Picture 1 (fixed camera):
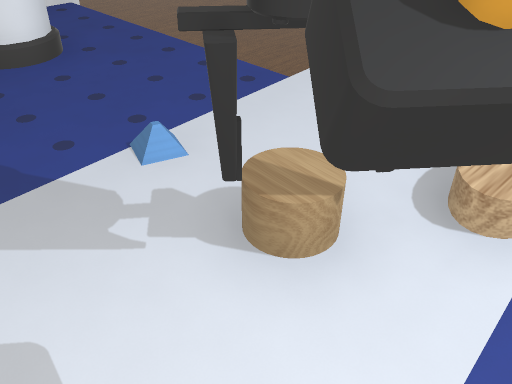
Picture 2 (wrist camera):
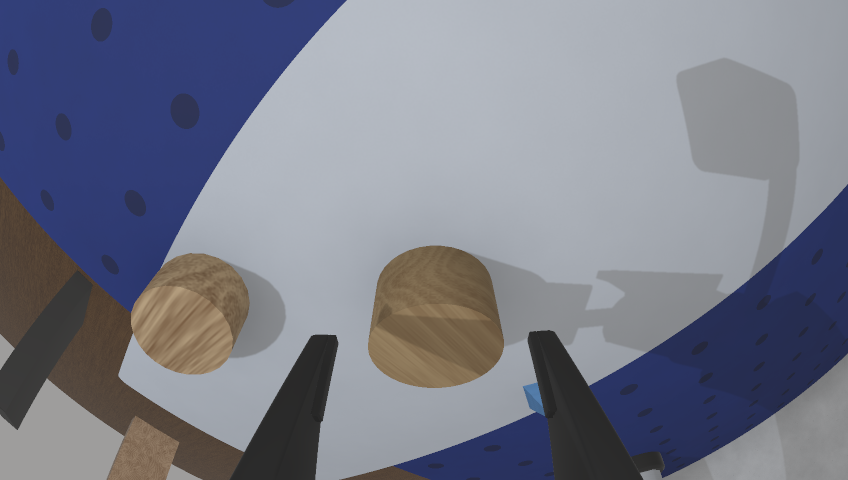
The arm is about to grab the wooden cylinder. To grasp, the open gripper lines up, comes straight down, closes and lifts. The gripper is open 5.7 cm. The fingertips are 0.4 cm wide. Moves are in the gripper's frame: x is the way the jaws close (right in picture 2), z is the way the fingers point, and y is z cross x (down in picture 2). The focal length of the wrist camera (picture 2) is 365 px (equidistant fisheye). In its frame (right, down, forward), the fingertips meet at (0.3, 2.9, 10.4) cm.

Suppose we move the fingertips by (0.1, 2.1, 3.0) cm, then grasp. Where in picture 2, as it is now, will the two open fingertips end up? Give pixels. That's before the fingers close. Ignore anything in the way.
(363, 315) and (507, 312)

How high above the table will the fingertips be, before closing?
1.7 cm

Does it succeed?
Yes
